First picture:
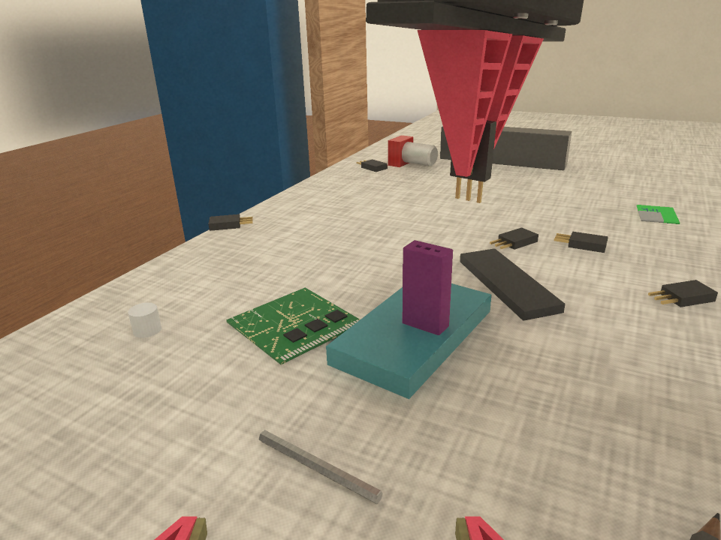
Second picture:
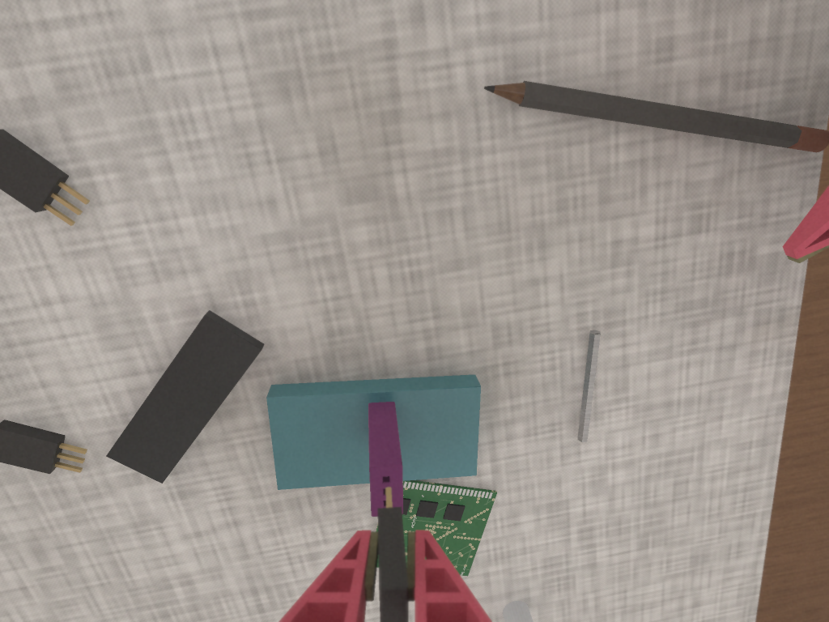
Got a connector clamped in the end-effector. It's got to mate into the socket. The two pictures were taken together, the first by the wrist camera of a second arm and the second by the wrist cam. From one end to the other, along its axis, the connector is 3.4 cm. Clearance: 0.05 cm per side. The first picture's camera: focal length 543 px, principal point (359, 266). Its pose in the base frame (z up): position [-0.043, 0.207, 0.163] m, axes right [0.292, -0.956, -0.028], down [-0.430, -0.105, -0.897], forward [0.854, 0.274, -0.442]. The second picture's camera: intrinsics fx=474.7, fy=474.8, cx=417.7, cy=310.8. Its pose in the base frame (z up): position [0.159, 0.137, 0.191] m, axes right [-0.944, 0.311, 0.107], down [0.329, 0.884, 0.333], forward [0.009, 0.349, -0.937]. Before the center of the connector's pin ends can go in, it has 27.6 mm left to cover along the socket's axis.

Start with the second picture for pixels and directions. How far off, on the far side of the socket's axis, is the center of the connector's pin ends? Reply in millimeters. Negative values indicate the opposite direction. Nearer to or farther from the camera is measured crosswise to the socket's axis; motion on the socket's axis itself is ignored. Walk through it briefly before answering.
The second picture: leading end at (388, 504), socket at (386, 491)
The first picture: leading end at (468, 200), socket at (427, 248)
Let g be the gap along the axis, d the offset away from the second picture's camera, and s the offset to the right in the second picture
s ≈ 0.4 mm
In the second picture it looks 3.3 mm out along the axis: 0.65 g + 0.76 d = 3.3
In the first picture it looks 16.9 mm across the axis (right is positive): -0.9 d - 0.44 s = 16.9
Solving: g = 27.3 mm, d = -19.0 mm
Answer: -19.0

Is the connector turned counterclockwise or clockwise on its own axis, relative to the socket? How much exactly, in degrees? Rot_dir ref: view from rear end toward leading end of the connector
0°

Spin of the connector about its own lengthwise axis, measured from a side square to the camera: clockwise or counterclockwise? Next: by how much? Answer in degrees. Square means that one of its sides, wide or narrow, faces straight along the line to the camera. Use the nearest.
1° clockwise
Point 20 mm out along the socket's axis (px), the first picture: (429, 208)
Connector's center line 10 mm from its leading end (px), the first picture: (470, 178)
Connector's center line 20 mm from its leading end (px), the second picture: (391, 562)
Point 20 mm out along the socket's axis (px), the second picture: (389, 536)
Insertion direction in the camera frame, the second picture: [-0.11, -0.33, 0.94]
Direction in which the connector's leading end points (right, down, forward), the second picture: [-0.09, -0.32, 0.94]
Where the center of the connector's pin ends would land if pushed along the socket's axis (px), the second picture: (384, 445)
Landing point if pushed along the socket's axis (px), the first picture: (464, 257)

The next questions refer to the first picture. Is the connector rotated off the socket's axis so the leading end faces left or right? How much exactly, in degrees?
1° left

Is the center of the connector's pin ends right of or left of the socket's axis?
Right

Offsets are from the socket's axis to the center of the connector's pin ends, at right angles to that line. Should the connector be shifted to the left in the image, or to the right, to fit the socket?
It should be shifted to the left.
